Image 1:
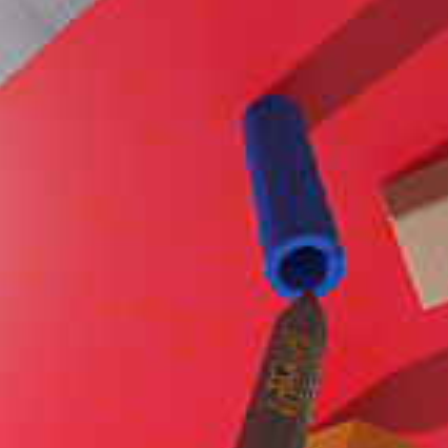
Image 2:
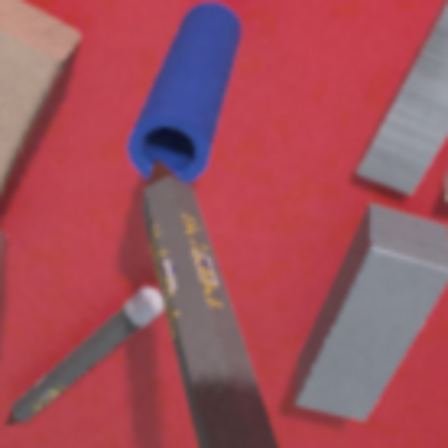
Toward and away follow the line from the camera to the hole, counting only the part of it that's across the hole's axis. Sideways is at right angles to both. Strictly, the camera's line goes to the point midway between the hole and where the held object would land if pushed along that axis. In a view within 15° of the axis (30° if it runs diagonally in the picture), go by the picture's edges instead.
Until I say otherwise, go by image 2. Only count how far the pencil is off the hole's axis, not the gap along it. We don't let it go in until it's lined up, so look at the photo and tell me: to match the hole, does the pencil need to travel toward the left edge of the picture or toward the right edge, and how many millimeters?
Toward the right edge, 1 mm

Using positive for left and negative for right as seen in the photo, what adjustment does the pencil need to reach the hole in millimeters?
-1 mm

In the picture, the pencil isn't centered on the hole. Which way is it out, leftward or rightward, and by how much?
Leftward, 1 mm

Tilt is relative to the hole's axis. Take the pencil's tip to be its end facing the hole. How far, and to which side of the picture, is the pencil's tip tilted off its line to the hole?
18° to the left

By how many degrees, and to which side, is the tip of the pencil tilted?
18° to the left
